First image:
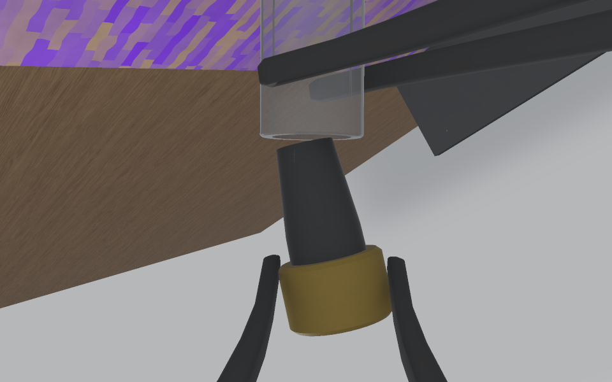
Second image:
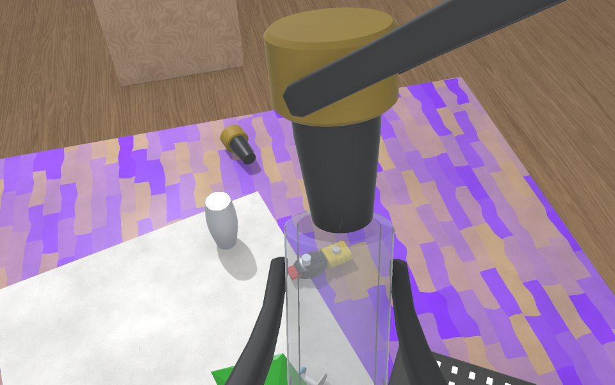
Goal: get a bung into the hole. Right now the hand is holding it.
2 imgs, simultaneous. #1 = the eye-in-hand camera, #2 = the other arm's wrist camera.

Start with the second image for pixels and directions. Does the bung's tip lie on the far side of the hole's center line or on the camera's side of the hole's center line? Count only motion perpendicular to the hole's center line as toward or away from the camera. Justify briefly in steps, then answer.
The second image: tip at [342, 215], hole at [338, 225]
The first image: tip at [304, 144], hole at [311, 137]
Let g be the gap along the axis, d the offset away from the second image's camera, and s the offset to the right in the second image
s ≈ 0.7 mm
In the second image it looks 2.1 mm out along the axis: 0.93 g + 0.38 d = 2.1
In the first image it looks -1.7 mm across the axis (right is positive): -0.91 d - 0.41 s = -1.7
Solving: g = 1.6 mm, d = 1.6 mm
=> Far side
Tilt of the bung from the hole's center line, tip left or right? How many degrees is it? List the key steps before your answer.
Tip at [342, 215]
30 mm back along its center line: [333, 84]
If it were straight, that would be at [344, 76]
The difference has a component of 10.1 px left
At about 5.1 px/mm, that's 10.1 / 5.1 = 2.0 mm
Its tail end leans asin(2.0 / 30) = 4° that way, so its tip points right
=> Right, 4°
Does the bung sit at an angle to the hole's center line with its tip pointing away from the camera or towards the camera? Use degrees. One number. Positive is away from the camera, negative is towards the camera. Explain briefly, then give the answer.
If it were straight, the bung would be seen about 69° from end-on
It's seen about 57° from end-on
Its tail end leans 69 - 57 = 12° towards the camera, so its tip points away from the camera
=> +12
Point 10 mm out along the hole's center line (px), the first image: [311, 180]
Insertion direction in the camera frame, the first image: [0.01, -1.00, -0.03]
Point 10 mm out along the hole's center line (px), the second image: [339, 181]
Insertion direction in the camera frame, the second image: [0.01, 0.94, 0.33]
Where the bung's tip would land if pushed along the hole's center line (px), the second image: [342, 222]
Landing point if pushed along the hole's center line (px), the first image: [304, 137]
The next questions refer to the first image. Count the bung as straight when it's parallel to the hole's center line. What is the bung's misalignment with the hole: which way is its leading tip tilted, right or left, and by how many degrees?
Left, 13 degrees
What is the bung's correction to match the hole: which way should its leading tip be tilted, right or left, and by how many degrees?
Right, 13 degrees
